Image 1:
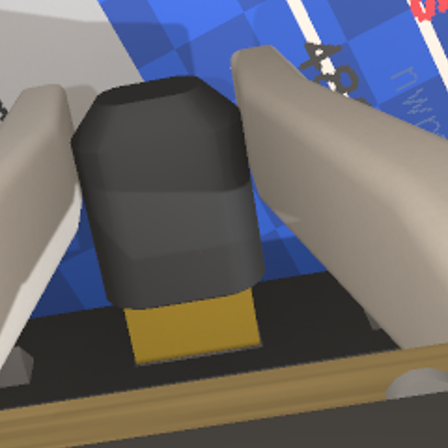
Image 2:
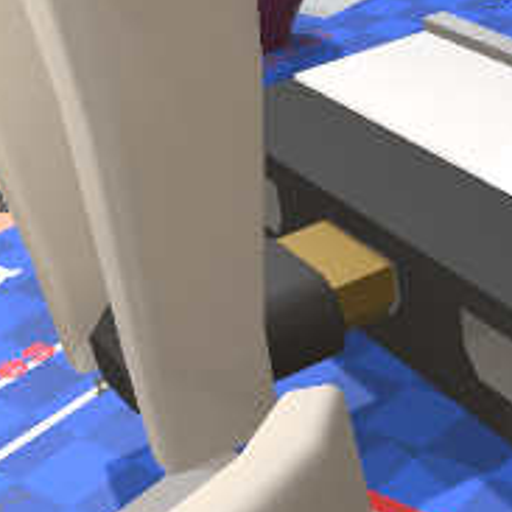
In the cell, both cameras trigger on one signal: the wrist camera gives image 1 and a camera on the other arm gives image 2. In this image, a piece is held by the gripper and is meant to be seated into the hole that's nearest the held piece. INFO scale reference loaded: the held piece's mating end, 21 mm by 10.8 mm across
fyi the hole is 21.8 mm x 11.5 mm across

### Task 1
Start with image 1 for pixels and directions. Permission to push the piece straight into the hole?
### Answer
Yes. It's lined up and straight, so guide it straight in.
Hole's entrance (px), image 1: (196, 337)
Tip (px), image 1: (196, 336)
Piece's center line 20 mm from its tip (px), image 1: (176, 235)
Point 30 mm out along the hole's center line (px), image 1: (166, 182)
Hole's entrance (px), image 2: (363, 269)
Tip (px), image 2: (362, 269)
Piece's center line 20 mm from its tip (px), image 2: (259, 312)
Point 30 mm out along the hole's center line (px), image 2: (206, 335)
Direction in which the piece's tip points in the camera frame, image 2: [0.81, -0.41, 0.42]
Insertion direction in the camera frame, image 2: [0.81, -0.41, 0.42]
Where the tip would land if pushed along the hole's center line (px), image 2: (363, 268)
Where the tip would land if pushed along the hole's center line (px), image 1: (196, 337)
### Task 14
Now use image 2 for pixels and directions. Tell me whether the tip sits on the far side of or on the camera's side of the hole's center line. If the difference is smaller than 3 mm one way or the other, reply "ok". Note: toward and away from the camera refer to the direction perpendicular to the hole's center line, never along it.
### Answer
ok
